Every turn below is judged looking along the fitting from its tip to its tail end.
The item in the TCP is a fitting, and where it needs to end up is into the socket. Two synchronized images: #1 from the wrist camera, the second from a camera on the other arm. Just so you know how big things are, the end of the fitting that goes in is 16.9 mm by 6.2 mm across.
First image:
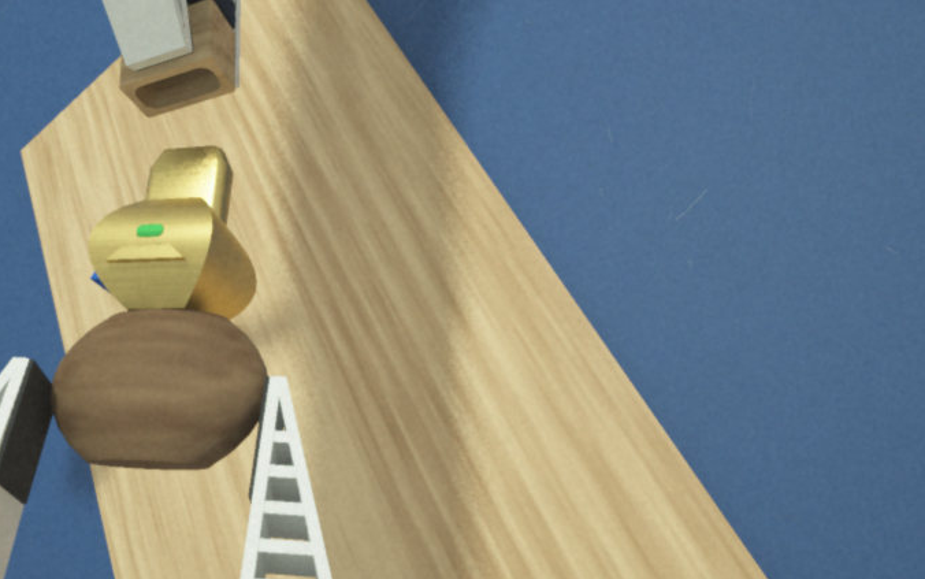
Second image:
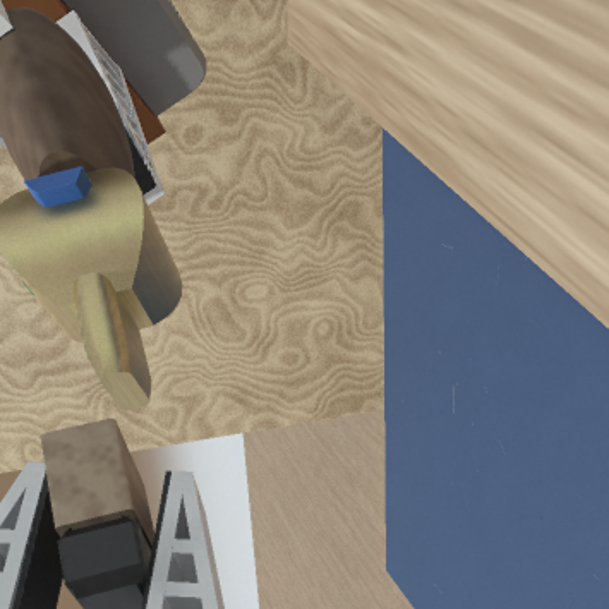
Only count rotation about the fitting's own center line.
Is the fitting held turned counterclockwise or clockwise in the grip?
Clockwise
